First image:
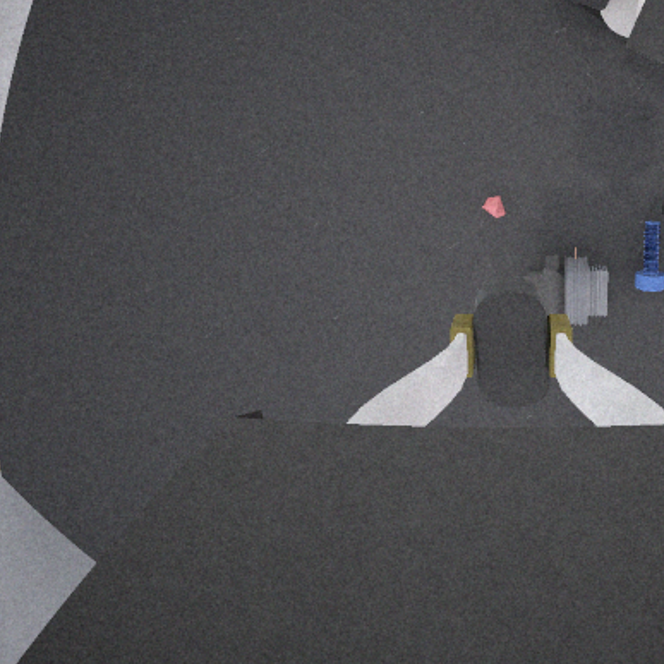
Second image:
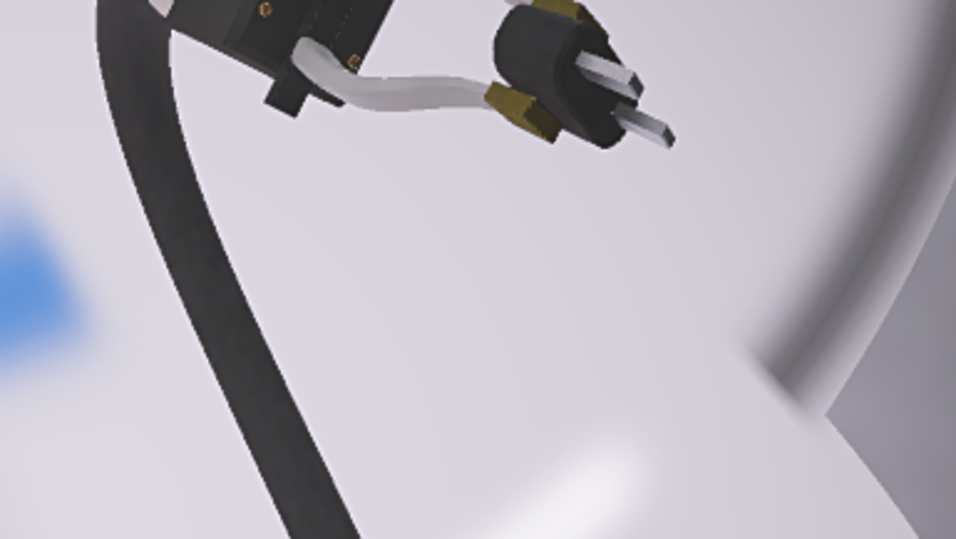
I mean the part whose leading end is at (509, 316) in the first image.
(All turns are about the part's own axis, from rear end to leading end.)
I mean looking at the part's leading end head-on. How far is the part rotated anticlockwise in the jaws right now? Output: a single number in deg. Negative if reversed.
-4
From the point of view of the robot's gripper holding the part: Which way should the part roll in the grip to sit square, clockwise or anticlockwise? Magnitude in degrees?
Clockwise, 4 degrees
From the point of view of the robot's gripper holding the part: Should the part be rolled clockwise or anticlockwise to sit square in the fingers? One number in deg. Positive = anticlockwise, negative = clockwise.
-4
